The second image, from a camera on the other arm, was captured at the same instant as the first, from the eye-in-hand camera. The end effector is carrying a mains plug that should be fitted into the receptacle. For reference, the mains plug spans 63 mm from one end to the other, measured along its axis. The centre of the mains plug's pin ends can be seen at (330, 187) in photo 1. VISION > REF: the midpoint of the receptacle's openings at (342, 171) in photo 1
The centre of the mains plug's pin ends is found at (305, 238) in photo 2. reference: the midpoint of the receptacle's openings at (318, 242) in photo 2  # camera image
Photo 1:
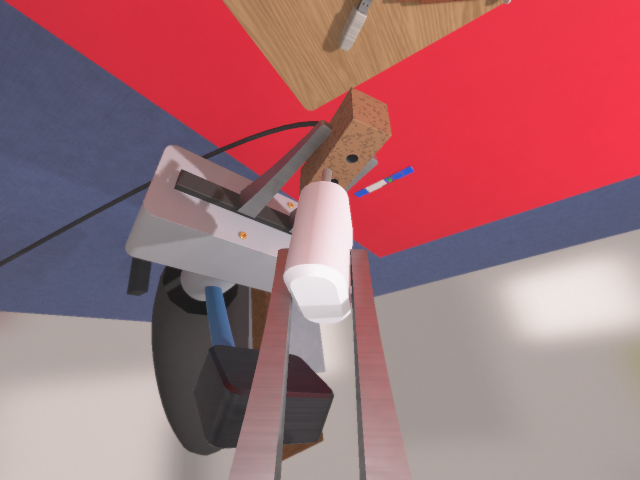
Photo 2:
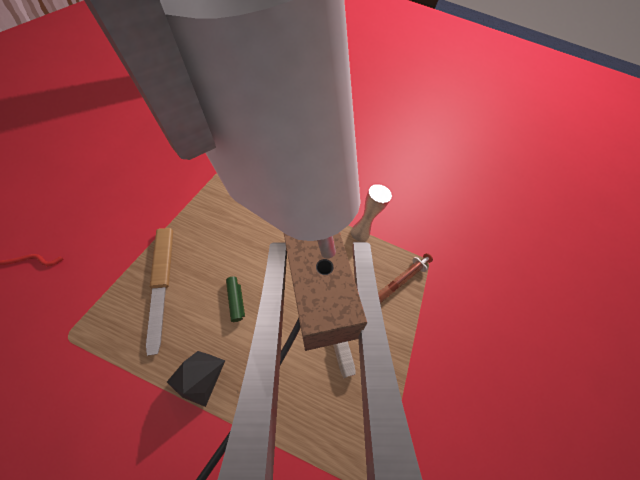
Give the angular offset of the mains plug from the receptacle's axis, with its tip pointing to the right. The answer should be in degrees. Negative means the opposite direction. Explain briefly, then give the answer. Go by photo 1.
Tip at (330, 187)
50 mm back along its center line: (321, 272)
If it were straight, that would be at (330, 284)
The difference has a component of 8.1 px to the left
At about 2.57 px/mm, that's 8.1 / 2.57 = 3.2 mm
Its back end leans asin(3.2 / 50) = 4° that way, so its tip points to the right
Answer: 4

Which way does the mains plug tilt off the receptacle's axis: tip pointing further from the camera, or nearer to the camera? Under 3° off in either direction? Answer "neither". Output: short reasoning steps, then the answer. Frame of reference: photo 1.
If it were straight, the mains plug would be seen about 50° from end-on
It's seen about 39° from end-on
Its back end leans 50 - 39 = 11° nearer to the camera, so its tip points further from the camera
Answer: further

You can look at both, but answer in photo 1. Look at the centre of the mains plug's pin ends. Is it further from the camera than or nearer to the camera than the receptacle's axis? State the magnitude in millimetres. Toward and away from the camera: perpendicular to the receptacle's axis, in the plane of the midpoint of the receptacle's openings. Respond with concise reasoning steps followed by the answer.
Photo 1: tip at (330, 187), receptacle at (342, 171)
Photo 2: tip at (305, 238), receptacle at (318, 242)
Let g be the gap along the axis, d the offset away from photo 1's camera, and s the offset to the right in photo 1
s ≈ -6.0 mm
In photo 1 it looks 7.4 mm out along the axis: 0.73 g + 0.68 d + 0.02 s = 7.4
In photo 2 it looks 1.2 mm out along the axis: 0.51 g - 0.64 d + 0.58 s = 1.2
Solving: g = 9.8 mm, d = 0.5 mm
Answer: 0.5 mm further

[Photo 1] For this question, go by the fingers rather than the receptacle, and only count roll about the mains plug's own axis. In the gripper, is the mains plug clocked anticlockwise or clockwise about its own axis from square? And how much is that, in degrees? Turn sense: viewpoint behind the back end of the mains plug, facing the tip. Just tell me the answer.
10° anticlockwise

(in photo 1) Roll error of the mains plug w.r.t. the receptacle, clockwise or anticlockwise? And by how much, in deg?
36° anticlockwise

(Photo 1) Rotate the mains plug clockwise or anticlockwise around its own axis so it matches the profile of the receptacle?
clockwise

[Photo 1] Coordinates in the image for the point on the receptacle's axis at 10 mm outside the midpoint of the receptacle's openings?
(342, 186)

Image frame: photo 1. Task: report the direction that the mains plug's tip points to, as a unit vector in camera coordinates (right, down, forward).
[0.09, -0.76, 0.64]

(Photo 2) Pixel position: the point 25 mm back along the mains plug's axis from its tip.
(283, 175)

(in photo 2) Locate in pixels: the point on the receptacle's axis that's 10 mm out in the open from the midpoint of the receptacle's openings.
(318, 226)

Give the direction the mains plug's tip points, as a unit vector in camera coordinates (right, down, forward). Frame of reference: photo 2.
[0.17, 0.60, 0.79]

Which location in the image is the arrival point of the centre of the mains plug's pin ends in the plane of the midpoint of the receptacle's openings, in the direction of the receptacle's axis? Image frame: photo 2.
(306, 253)

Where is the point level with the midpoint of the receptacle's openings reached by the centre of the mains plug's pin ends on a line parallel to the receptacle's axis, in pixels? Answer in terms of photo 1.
(330, 172)

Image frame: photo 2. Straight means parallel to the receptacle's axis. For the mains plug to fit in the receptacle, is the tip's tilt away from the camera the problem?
No

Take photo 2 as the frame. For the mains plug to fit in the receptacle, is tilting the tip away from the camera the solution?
Yes

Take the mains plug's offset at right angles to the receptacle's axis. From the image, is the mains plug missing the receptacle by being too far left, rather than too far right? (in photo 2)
Yes

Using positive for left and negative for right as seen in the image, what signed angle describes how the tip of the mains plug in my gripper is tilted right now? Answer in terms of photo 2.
-10°
